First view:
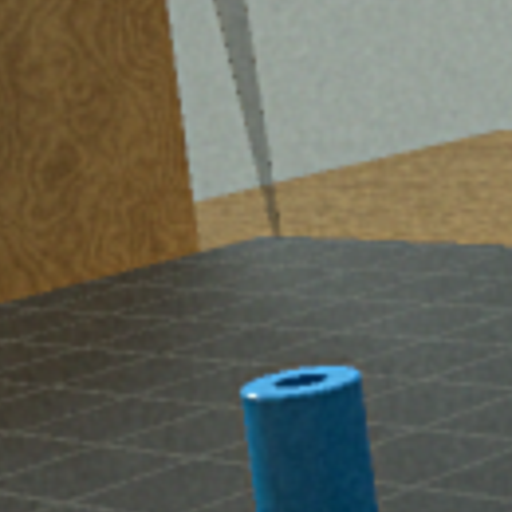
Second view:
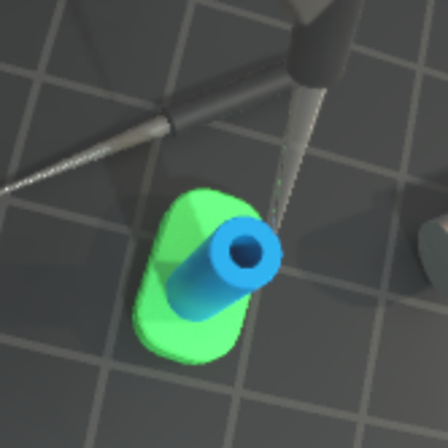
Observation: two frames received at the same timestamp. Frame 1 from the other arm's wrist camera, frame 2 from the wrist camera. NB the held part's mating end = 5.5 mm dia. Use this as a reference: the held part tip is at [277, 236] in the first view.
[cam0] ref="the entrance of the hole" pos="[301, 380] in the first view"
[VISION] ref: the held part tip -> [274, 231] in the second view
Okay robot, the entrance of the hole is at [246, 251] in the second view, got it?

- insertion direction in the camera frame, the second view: [-0.34, 0.17, 0.93]
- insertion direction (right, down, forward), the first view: [0.10, 0.99, 0.11]
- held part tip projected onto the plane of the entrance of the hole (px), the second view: [249, 251]
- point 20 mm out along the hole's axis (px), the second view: [271, 232]
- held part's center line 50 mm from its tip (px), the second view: [311, 77]
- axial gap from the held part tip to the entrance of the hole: 19.7 mm
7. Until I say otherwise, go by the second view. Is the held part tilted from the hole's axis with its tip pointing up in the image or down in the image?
down
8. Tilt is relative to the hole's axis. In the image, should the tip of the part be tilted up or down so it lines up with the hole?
up
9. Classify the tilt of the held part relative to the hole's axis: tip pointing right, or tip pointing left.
right
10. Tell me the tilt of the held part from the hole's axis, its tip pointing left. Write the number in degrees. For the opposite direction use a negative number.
-9
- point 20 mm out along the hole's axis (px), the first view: [282, 234]
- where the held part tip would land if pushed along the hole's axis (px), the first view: [296, 380]
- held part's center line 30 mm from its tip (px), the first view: [236, 31]
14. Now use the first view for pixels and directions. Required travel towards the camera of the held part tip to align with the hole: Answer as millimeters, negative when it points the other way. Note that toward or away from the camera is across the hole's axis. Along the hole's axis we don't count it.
0.3
